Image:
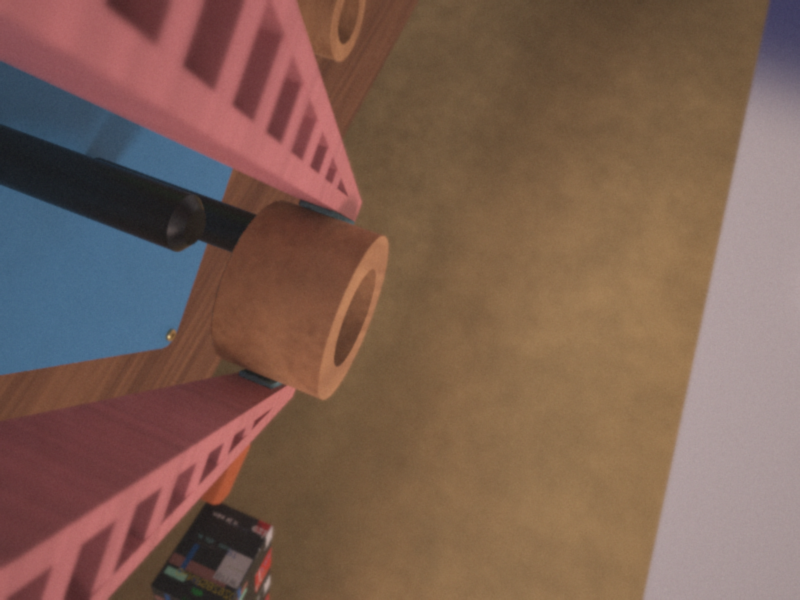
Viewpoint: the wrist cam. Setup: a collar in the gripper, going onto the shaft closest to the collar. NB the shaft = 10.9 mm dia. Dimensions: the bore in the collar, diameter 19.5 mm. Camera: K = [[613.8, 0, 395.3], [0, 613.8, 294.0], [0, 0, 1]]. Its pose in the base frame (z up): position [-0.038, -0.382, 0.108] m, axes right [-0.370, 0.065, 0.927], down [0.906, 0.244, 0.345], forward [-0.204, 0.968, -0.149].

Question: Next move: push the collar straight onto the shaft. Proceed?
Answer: Not yet. Shift the collar 5.2 mm toward the top of the picture and 9.5 mm nearer to the camera. Then guide it straight on.
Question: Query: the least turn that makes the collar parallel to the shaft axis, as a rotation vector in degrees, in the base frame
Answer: [0, 0, 0]
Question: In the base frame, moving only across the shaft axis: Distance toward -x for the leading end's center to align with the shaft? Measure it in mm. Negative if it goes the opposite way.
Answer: 3.5
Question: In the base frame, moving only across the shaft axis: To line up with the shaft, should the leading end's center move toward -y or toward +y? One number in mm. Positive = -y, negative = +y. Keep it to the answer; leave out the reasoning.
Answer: 10.2
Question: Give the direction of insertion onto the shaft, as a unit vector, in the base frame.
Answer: [0.00, 0.00, -1.00]
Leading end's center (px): [257, 280]
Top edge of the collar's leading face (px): [287, 202]
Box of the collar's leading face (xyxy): [210, 199, 295, 359]
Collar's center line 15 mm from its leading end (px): [328, 307]
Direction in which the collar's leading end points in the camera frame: [-0.93, -0.34, 0.15]
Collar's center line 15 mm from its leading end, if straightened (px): [328, 307]
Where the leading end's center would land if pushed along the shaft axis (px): [207, 261]
